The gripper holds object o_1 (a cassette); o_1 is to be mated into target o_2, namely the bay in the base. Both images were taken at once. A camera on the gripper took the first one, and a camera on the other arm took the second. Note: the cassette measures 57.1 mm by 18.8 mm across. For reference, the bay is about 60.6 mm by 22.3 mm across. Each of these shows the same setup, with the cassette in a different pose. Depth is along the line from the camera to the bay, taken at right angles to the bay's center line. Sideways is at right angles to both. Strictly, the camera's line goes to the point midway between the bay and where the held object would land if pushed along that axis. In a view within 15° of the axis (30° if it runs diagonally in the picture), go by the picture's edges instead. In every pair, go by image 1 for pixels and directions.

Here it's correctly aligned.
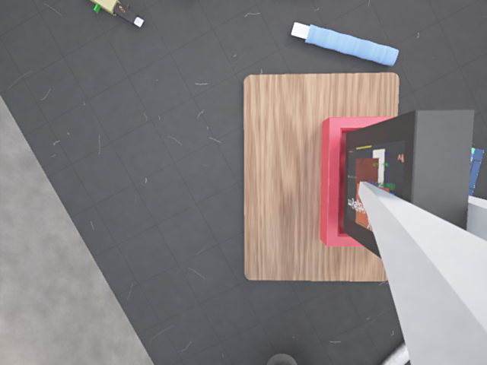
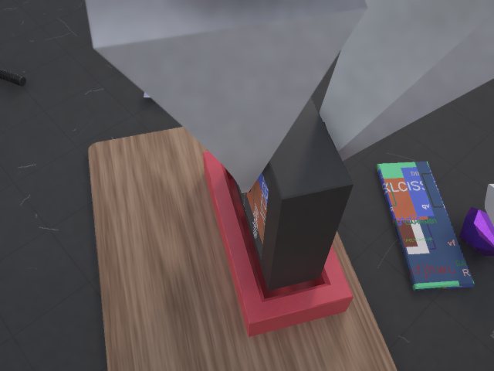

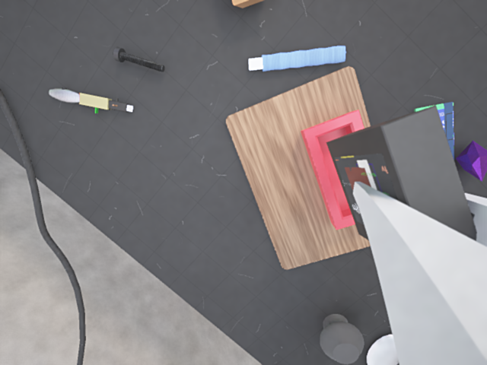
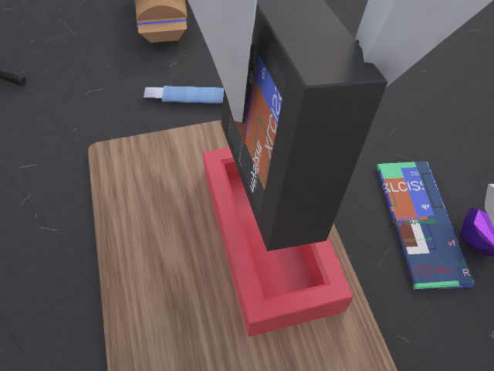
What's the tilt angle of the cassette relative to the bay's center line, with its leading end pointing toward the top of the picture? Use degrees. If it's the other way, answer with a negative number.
-8.8
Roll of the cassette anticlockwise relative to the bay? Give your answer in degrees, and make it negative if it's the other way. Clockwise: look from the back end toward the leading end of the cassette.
0.2
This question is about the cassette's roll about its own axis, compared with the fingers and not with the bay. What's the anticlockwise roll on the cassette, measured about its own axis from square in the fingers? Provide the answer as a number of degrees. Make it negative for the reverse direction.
20.6
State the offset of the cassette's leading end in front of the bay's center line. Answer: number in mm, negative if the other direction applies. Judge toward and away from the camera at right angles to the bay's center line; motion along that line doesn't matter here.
1.6
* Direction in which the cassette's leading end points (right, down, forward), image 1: [0.03, -0.07, 1.00]

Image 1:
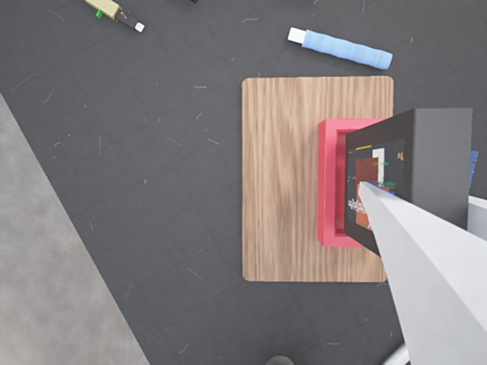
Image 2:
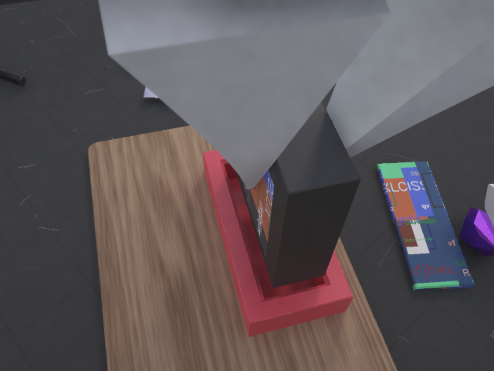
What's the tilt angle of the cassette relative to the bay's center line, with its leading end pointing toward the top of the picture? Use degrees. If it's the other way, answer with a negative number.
0.0
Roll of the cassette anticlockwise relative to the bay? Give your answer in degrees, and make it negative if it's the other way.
0.0
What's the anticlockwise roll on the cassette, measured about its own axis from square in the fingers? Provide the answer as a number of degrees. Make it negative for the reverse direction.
0.0
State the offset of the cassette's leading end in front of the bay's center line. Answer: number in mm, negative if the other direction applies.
-1.4
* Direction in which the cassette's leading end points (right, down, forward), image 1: [0.03, -0.05, 1.00]

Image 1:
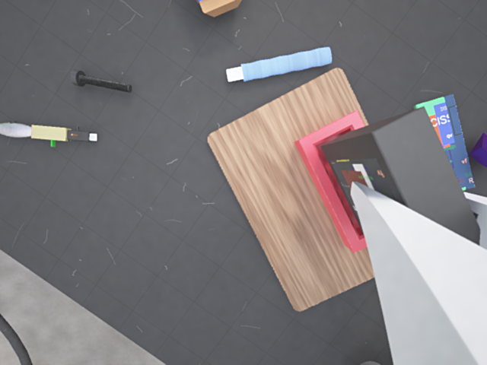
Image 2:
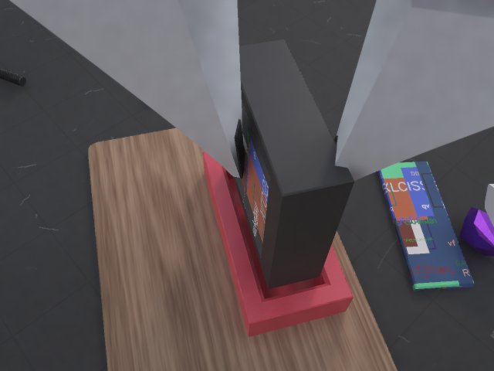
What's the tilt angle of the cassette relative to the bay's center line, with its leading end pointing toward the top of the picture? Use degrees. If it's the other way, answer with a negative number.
-0.1
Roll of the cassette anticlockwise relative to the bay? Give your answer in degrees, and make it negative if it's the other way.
0.0
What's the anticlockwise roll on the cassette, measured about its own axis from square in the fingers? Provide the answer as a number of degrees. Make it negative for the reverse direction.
26.8
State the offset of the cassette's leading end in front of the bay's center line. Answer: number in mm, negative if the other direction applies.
0.2
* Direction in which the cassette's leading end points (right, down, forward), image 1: [0.02, -0.07, 1.00]

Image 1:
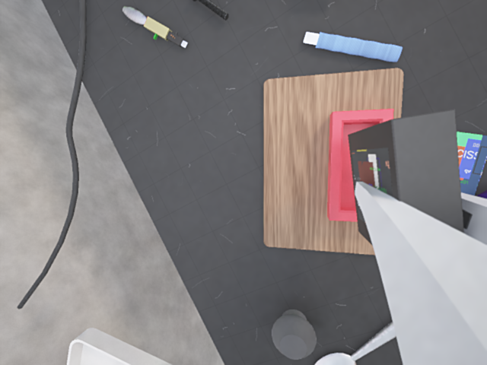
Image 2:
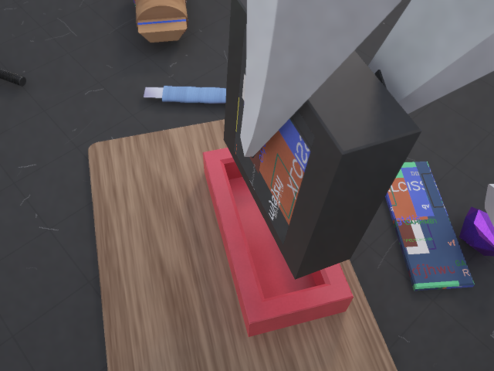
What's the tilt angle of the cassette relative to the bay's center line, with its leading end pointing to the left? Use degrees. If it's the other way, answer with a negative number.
3.3
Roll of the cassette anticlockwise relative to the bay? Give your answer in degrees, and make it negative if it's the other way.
8.0
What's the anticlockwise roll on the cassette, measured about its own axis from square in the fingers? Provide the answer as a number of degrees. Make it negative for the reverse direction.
8.2
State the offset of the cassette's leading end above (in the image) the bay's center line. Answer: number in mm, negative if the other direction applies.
-7.2
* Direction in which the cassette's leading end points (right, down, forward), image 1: [0.17, -0.11, 0.98]

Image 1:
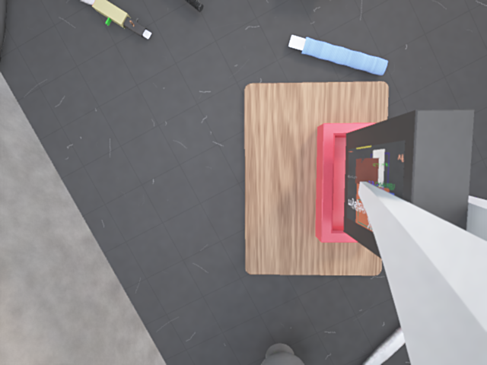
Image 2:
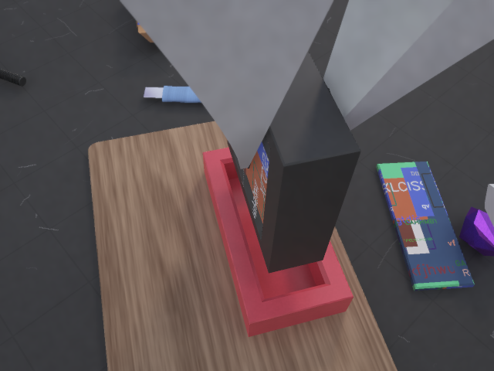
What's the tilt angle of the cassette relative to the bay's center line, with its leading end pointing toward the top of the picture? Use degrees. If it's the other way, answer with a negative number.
0.0
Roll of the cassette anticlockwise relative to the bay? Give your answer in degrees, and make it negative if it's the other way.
0.0
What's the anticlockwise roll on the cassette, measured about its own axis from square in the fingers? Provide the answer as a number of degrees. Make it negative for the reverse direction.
0.0
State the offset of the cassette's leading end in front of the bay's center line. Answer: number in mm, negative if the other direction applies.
0.4
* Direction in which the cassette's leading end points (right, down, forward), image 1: [0.03, -0.07, 1.00]
